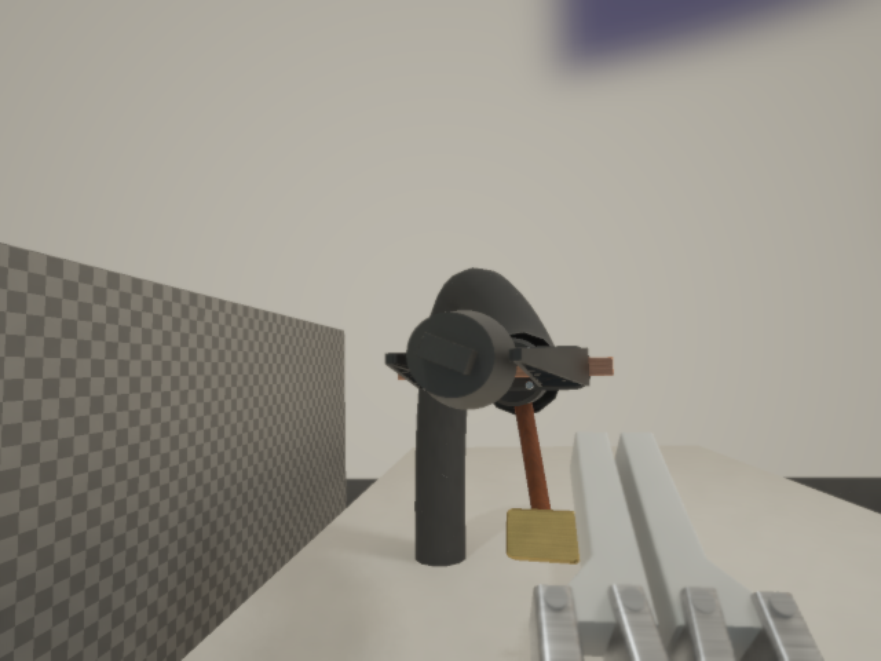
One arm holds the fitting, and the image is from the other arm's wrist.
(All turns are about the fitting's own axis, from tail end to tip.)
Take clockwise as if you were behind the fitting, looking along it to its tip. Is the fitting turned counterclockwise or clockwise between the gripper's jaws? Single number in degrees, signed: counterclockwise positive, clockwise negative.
21
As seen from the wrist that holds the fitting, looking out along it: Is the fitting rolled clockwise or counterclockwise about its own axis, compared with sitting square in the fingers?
Counterclockwise
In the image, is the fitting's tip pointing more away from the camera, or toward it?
Toward
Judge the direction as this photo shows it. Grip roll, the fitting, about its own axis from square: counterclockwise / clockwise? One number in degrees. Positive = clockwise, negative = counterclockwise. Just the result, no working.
21
